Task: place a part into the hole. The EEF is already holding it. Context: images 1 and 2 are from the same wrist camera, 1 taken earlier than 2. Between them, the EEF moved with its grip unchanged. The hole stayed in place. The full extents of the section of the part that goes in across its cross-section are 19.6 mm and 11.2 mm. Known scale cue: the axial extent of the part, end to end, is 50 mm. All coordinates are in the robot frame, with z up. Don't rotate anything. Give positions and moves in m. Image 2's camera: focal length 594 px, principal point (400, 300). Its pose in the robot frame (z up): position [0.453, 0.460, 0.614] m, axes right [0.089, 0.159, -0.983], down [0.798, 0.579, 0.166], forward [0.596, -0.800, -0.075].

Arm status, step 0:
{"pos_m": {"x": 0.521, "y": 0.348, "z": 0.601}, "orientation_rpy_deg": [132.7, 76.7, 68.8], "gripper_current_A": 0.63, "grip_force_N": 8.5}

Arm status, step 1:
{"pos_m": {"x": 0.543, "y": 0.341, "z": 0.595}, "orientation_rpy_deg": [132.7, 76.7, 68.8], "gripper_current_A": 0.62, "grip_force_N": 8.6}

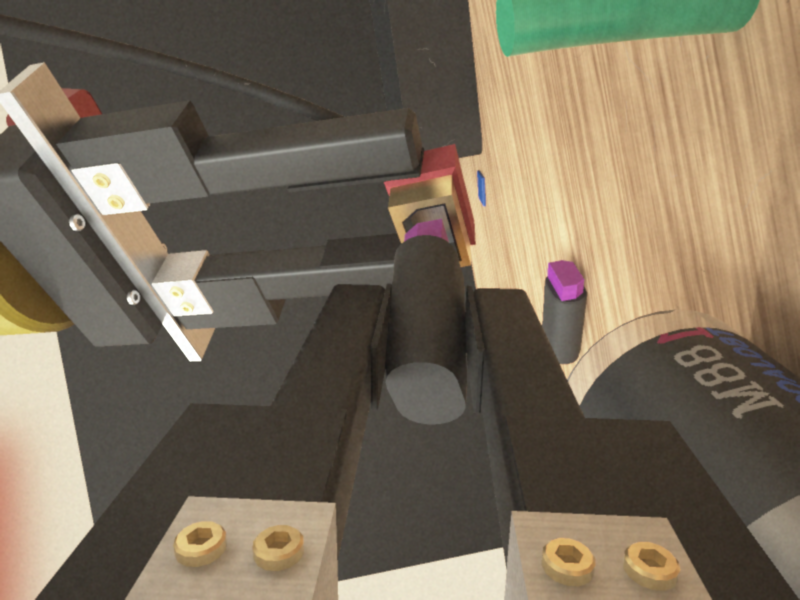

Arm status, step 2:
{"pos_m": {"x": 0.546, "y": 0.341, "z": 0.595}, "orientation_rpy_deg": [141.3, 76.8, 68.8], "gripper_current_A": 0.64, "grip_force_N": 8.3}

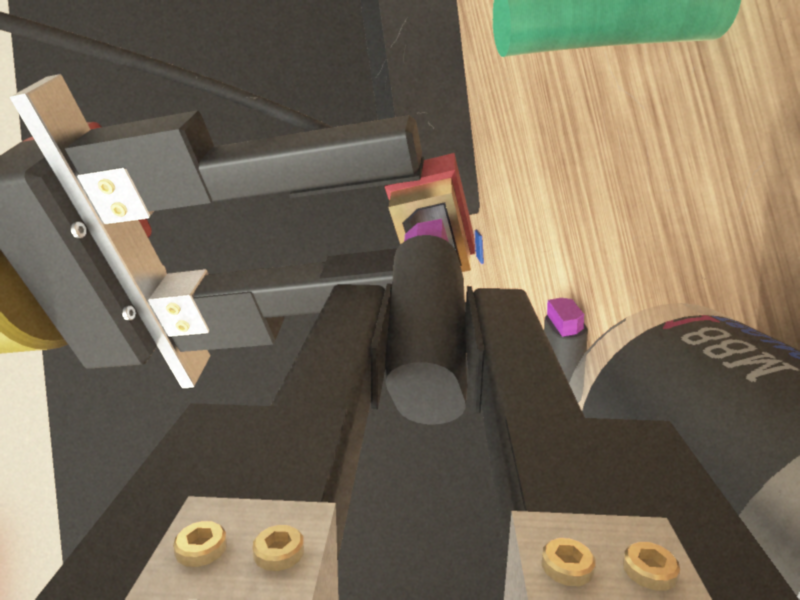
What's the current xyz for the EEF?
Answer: {"x": 0.546, "y": 0.341, "z": 0.595}
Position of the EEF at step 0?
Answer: {"x": 0.521, "y": 0.348, "z": 0.601}
